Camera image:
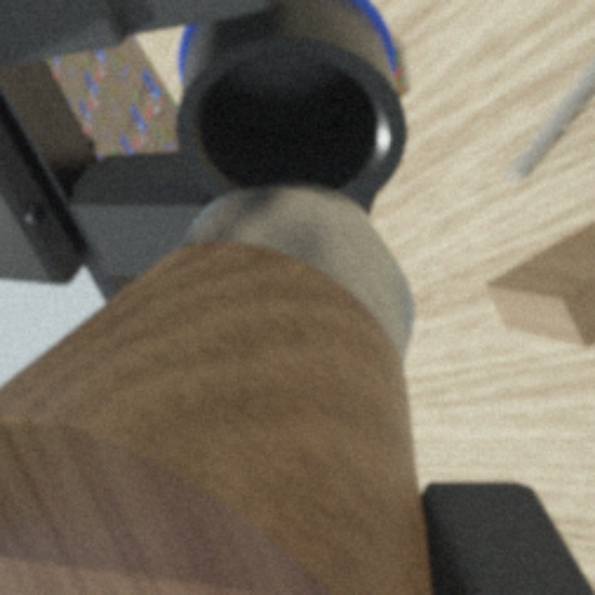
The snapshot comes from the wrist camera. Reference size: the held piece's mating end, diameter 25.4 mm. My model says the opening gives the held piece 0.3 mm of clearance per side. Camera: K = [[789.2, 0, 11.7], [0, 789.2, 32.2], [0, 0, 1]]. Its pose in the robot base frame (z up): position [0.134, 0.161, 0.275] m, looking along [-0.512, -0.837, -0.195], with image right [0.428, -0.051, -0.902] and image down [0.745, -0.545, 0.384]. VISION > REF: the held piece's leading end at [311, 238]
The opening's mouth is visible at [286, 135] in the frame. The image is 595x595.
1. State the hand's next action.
Swing the held piece's rear end 17° to the right and 4° away from the viewer, pivoting on its tip. Move the held piece 2.0 mm to the left and 0.9 mm away from the viewer. Then push it straight in.
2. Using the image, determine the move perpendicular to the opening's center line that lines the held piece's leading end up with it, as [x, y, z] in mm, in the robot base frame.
[-0.6, -1.3, 1.7]
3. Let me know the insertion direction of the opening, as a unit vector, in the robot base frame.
[-0.65, -0.50, -0.57]
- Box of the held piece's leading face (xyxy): [246, 181, 382, 292]
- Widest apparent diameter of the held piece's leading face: 143 px
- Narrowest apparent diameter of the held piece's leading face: 102 px
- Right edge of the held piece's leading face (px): [382, 250]
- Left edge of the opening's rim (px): [199, 138]
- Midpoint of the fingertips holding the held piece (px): [178, 508]
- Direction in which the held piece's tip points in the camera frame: [0.53, -0.38, 0.76]
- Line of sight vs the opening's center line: 33°
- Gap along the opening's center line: 24.5 mm
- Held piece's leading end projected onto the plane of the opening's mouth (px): [300, 129]
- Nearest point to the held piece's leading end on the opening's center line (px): [294, 243]
